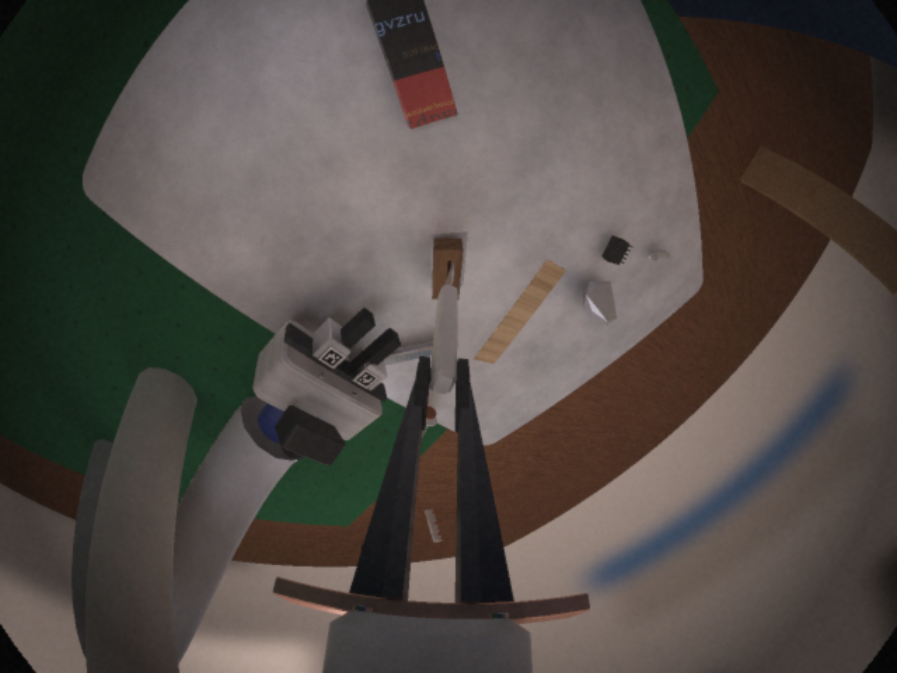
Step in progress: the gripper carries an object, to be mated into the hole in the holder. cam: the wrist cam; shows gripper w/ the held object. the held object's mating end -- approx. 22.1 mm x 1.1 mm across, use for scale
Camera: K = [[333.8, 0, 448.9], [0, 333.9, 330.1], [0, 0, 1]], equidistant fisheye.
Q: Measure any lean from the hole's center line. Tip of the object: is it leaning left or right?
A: Right.

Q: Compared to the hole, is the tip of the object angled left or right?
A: Right.

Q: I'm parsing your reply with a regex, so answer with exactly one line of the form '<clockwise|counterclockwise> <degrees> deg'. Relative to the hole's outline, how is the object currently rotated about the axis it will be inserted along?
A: clockwise 15 deg

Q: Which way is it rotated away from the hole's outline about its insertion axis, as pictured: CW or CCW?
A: CW

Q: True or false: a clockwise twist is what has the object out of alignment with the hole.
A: True

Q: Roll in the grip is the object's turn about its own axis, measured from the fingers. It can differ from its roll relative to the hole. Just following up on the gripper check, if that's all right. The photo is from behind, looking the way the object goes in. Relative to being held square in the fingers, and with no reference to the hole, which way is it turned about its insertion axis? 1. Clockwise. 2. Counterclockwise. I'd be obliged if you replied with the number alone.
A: 1

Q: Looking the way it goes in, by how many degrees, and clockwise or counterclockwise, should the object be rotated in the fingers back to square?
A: It should be rotated 15° counterclockwise back to square.

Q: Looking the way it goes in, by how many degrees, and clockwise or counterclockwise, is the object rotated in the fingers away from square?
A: It's rotated 15° clockwise away from square.

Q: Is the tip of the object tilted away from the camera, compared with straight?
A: Yes

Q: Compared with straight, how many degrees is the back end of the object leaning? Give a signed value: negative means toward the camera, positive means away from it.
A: -5°

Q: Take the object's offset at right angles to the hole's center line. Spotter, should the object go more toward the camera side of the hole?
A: No
